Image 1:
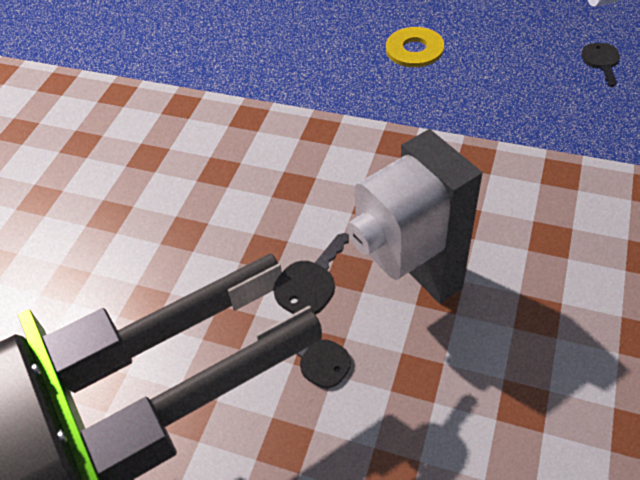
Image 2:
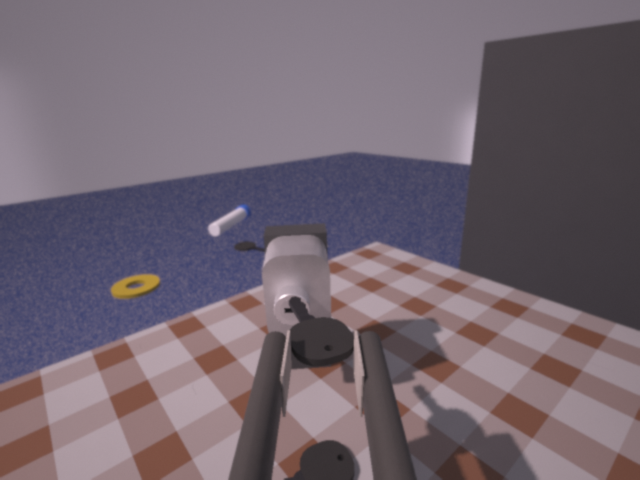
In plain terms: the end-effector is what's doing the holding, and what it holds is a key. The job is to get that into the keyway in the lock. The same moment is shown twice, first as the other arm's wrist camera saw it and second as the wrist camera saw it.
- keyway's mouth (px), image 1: (357, 239)
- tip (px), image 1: (347, 234)
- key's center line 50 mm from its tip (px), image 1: (287, 309)
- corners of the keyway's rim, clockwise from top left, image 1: (352, 232), (362, 242), (362, 246), (353, 236)
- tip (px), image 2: (293, 298)
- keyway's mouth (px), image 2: (291, 310)
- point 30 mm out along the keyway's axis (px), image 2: (290, 343)
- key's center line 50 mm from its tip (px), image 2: (334, 359)
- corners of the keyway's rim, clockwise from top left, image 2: (284, 308), (299, 307), (299, 312), (284, 313)
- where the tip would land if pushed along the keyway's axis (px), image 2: (293, 291)
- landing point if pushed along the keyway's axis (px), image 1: (359, 227)
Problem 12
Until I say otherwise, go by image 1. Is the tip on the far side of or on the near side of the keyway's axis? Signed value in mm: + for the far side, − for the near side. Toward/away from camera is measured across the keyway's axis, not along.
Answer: -11
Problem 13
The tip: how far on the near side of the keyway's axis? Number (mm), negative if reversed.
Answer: 11
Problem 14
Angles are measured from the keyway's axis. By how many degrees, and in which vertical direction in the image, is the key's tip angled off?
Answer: 17.8° up
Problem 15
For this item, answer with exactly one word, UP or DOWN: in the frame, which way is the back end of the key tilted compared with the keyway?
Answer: DOWN
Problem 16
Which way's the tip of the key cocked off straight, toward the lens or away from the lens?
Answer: Away
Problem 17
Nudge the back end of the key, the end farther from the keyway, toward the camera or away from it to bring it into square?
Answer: Away from it
